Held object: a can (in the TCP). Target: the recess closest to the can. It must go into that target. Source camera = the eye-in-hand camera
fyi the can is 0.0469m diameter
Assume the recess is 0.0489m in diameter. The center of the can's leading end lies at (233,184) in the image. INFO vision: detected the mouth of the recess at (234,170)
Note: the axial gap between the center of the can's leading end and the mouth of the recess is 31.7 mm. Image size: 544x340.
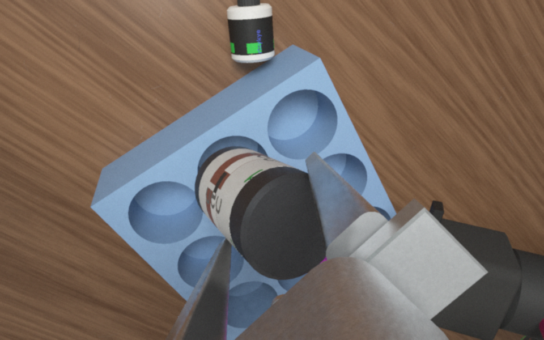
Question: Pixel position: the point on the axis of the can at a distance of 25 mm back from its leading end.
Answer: (248,195)

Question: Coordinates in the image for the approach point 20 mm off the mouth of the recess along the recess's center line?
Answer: (239,183)

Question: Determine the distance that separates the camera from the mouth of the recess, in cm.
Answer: 26.7 cm

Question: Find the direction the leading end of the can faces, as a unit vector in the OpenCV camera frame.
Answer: [-0.41, -0.20, 0.89]

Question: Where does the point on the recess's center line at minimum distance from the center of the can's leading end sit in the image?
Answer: (242,192)

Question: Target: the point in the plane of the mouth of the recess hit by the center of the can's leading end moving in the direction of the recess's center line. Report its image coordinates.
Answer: (225,163)

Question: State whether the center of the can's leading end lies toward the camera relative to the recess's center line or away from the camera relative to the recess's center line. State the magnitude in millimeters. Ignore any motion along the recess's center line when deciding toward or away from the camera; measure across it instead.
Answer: 7.0 mm toward

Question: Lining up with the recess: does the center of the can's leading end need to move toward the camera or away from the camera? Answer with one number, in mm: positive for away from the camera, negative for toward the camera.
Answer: 7.0

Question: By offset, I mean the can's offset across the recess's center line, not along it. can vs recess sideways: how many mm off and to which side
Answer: 4.0 mm, left

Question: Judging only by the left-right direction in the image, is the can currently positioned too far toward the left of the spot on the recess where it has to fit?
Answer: Yes

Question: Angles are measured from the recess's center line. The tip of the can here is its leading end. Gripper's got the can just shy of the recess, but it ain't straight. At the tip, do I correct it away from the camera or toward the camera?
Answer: Toward

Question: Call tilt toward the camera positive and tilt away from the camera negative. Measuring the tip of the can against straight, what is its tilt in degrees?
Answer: -9°

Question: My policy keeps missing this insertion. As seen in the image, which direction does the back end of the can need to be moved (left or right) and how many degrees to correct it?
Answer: Left, 14 degrees

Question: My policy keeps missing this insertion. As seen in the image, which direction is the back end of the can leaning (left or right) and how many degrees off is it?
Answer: Right, 14 degrees

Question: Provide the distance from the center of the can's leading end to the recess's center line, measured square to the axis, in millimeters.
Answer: 8.0
